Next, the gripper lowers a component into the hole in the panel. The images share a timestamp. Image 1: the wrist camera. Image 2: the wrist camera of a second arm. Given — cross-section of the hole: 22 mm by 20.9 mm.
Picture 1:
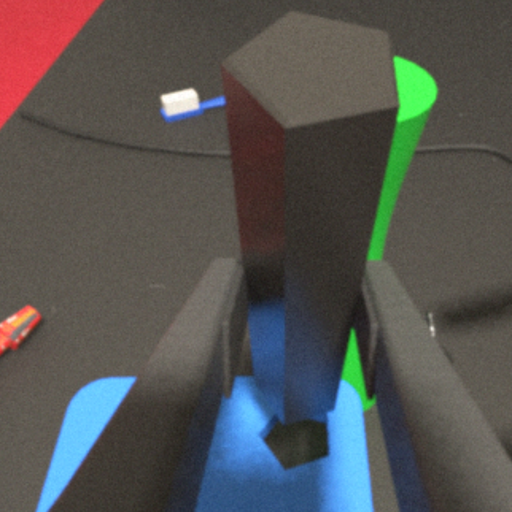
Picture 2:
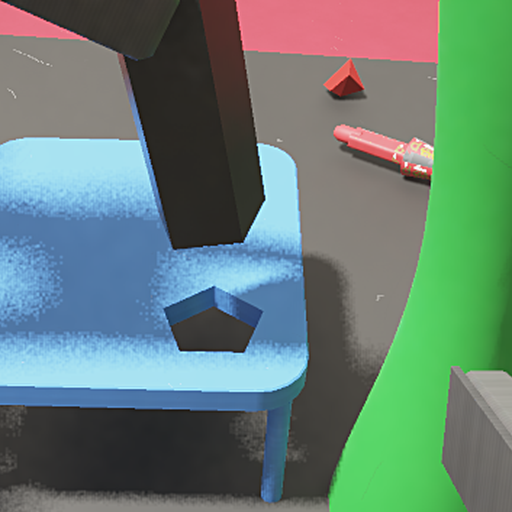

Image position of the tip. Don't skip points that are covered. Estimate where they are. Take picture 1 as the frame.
(298, 385)

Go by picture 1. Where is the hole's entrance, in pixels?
(297, 434)

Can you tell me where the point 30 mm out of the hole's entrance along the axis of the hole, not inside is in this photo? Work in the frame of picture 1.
(297, 378)

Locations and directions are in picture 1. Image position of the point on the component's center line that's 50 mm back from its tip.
(304, 283)

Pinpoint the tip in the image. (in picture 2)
(210, 218)

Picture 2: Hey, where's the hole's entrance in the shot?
(212, 321)

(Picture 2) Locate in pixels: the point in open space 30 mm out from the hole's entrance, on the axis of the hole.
(214, 208)

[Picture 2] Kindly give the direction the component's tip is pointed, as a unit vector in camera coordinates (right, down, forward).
[0.16, 0.68, 0.72]

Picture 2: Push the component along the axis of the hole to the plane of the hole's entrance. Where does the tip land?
(209, 321)

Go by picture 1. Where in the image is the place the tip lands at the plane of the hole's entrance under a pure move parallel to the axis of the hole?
(297, 436)

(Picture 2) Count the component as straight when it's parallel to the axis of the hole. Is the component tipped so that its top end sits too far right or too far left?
left

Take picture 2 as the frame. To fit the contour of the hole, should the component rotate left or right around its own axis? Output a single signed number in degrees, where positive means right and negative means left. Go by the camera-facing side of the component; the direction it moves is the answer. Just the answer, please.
+2
